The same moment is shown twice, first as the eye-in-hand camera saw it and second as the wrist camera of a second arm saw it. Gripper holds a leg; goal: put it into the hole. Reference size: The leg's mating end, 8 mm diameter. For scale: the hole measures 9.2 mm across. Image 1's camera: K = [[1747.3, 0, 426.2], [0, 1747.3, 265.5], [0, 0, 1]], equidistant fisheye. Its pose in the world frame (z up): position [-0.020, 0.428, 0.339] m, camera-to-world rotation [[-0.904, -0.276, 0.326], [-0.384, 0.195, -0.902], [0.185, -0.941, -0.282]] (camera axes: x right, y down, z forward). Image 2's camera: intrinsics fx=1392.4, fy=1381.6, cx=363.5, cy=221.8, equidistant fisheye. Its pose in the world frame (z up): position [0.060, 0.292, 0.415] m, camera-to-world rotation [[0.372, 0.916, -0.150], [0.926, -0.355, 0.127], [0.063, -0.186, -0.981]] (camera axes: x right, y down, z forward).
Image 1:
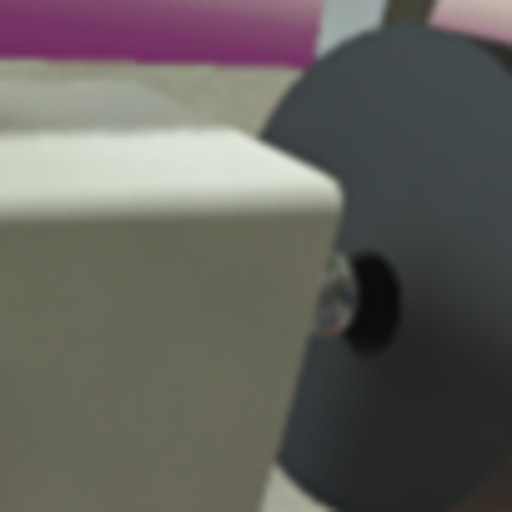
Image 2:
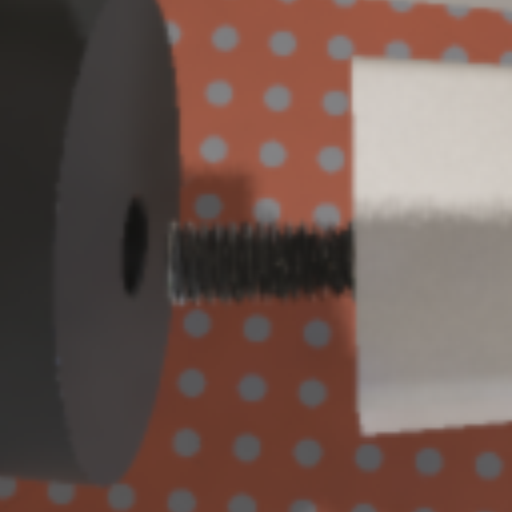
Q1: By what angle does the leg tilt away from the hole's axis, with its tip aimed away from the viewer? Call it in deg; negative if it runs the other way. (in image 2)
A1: -3
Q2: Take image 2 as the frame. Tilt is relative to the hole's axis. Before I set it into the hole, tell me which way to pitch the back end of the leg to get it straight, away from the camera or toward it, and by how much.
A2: Toward the camera by 3°
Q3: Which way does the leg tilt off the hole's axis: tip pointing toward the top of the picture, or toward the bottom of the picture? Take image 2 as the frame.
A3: Down
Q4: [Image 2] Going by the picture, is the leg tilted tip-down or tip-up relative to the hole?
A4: tip-down
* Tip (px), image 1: (326, 291)
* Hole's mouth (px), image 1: (364, 303)
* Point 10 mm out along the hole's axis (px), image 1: (280, 298)
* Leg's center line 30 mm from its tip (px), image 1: (56, 300)
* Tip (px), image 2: (171, 263)
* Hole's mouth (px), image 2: (135, 246)
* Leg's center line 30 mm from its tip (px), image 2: (503, 257)
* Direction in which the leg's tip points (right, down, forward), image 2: [-1.00, 0.02, 0.01]
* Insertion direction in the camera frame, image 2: [-1.00, -0.06, 0.07]
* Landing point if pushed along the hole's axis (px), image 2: (132, 261)
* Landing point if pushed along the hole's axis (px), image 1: (356, 293)
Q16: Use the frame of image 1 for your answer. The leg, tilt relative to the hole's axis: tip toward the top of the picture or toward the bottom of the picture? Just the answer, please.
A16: Up
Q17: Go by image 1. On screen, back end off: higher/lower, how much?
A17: Lower, 4°
